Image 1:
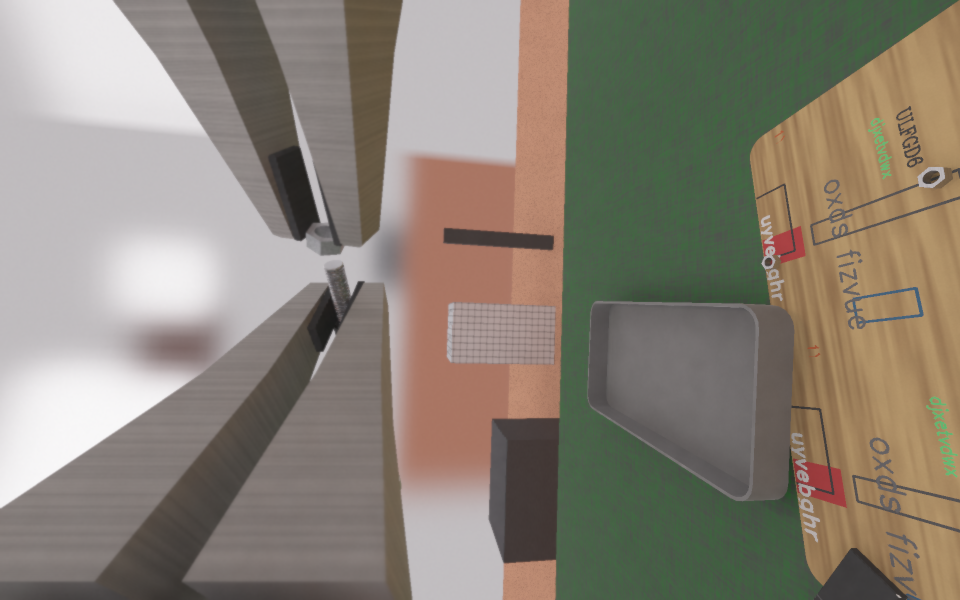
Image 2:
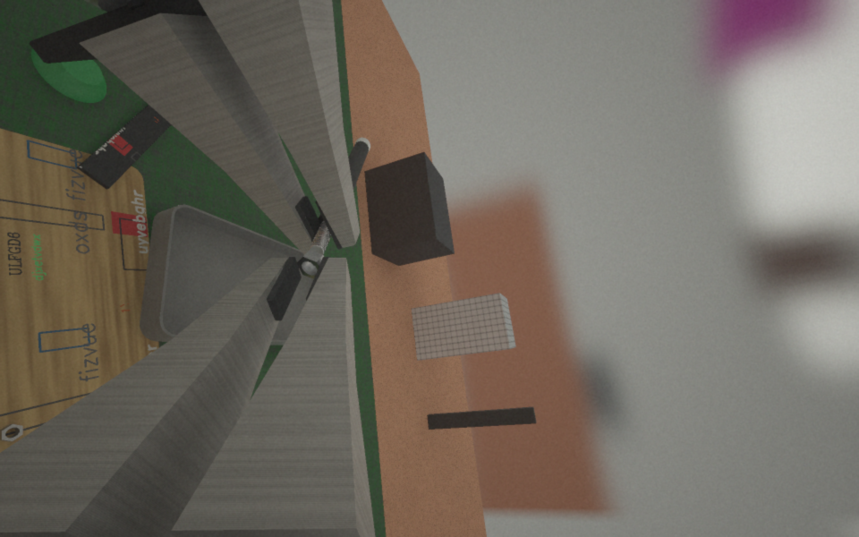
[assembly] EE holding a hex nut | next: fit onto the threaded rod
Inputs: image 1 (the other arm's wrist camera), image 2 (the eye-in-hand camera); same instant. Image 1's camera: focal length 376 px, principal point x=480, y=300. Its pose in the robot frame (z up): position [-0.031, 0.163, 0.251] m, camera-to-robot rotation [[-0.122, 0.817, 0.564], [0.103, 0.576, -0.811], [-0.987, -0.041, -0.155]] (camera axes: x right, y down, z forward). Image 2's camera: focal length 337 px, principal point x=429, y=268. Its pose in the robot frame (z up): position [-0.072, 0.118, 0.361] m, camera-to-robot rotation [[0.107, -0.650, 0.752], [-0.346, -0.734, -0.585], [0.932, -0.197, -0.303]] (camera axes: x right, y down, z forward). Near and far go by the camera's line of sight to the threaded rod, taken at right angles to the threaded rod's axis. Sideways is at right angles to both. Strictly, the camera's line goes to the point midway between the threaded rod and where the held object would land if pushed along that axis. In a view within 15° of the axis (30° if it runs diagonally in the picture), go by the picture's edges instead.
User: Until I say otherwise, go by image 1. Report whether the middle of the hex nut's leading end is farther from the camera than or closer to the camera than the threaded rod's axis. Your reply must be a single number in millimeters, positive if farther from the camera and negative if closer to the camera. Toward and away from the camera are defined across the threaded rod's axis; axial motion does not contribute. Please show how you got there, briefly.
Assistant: Image 1: leading end at x=326, y=246, threaded rod at x=333, y=264
Image 2: leading end at x=316, y=260, threaded rod at x=316, y=251
Let g be the gap along the axis, d the offset away from image 1's camera, and s the offset to the right in image 1
s ≈ -0.6 mm
In image 1 it looks 5.6 mm out along the axis: 0.89 g + 0.47 d = 5.6
In image 2 it looks 1.4 mm across the axis (right is positive): 0.93 d - 0.37 s = 1.4
Solving: g = 5.6 mm, d = 1.3 mm
So: +1.3
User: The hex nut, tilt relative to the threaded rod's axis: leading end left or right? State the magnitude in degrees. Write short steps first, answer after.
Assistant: Leading end at x=326, y=246
10 mm back along its center line: x=327, y=216
If it were straight, that would be at x=318, y=214
The difference has a component of 7.9 px right
At about 3.77 px/mm, that's 7.9 / 3.77 = 2.1 mm
Its rear end leans asin(2.1 / 10) = 12° that way, so its leading end points left
So: 12° left
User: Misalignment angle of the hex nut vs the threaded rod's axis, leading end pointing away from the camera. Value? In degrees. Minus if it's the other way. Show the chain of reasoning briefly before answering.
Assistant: If it were straight, the hex nut would be seen about 65° from end-on
It's seen about 55° from end-on
Its rear end leans 65 - 55 = 10° closer to the camera, so its leading end points farther from the camera
So: +10
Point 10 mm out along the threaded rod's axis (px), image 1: x=325, y=234
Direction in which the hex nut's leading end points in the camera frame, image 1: [-0.26, 0.74, 0.62]
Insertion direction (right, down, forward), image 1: [0.00, 0.82, 0.58]
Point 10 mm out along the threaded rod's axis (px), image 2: x=309, y=266
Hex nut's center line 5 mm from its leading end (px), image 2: x=309, y=268
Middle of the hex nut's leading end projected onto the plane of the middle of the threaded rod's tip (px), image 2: x=319, y=252
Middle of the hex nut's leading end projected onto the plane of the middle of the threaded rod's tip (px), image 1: x=330, y=262
